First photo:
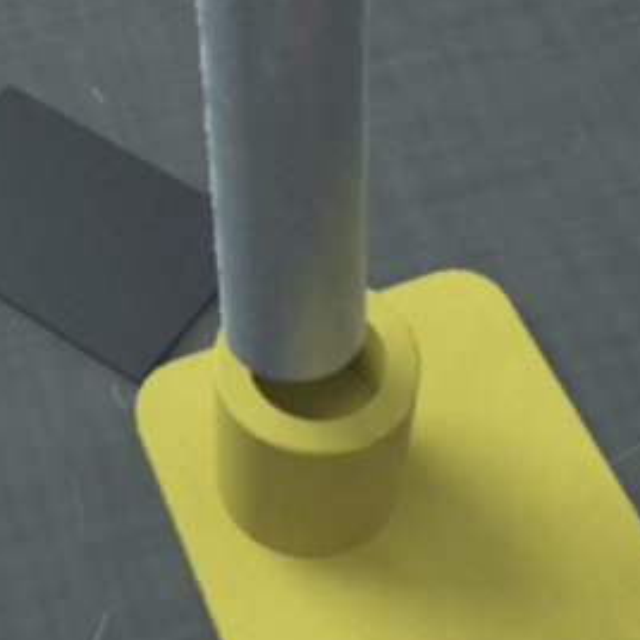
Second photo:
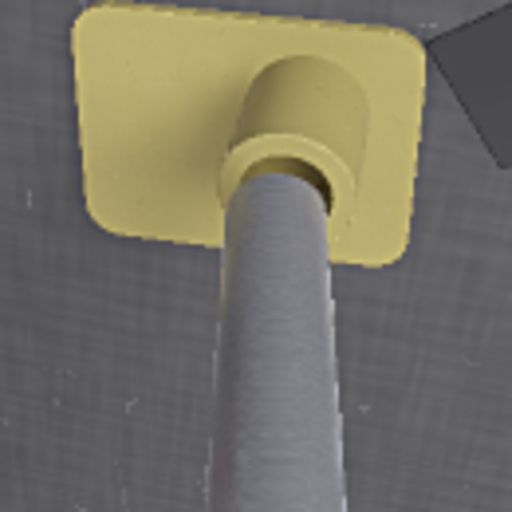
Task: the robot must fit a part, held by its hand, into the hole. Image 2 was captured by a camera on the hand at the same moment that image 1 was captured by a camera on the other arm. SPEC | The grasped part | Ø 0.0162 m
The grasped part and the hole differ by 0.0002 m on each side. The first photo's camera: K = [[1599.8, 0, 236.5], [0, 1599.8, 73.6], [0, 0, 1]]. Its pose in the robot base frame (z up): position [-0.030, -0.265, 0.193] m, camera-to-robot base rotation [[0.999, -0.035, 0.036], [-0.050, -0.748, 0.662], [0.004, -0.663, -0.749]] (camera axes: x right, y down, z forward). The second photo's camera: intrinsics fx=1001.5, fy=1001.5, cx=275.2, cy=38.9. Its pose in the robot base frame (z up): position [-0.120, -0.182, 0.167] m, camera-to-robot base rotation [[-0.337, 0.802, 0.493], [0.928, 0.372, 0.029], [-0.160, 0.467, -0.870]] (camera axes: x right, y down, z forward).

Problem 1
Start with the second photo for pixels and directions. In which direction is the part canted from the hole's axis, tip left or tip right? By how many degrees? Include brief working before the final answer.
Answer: Tip at [275, 214]
50 mm back along its center line: [275, 487]
If it were straight, that would be at [207, 478]
The difference has a component of 68.2 px right
At about 8.58 px/mm, that's 68.2 / 8.58 = 7.9 mm
Its back end leans asin(7.9 / 50) = 9° that way, so its tip points left
=> Left, 9 degrees
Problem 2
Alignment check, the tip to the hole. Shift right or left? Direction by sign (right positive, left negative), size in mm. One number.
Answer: +0.8
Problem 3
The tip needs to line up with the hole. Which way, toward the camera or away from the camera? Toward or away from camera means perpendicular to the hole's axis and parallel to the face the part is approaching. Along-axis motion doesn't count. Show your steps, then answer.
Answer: The second photo: tip at [275, 214], hole at [285, 195]
The first photo: tip at [294, 325], hole at [317, 359]
Let g be the gap along the axis, d the offset away from the second photo's camera, and s the offset to the right in the second photo
s ≈ -0.8 mm
In the second photo it looks 3.4 mm out along the axis: 0.61 g + 0.79 d = 3.4
In the first photo it looks -2.9 mm across the axis (right is positive): 0.95 d - 0.3 s = -2.9
Solving: g = 9.9 mm, d = -3.3 mm
=> Away
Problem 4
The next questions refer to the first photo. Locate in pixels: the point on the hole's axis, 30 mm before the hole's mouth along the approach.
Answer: [329, 206]
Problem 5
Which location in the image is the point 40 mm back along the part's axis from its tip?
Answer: [284, 48]
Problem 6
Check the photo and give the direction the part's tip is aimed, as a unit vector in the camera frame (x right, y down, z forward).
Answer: [0.05, 0.77, 0.64]
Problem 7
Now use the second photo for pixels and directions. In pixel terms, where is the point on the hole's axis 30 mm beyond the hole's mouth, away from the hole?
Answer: [254, 320]
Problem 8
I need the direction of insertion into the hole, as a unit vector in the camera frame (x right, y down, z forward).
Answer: [0.16, -0.47, 0.87]
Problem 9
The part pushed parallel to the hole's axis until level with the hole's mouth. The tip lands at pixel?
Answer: [284, 178]
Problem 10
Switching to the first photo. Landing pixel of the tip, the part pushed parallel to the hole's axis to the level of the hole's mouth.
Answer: [291, 370]
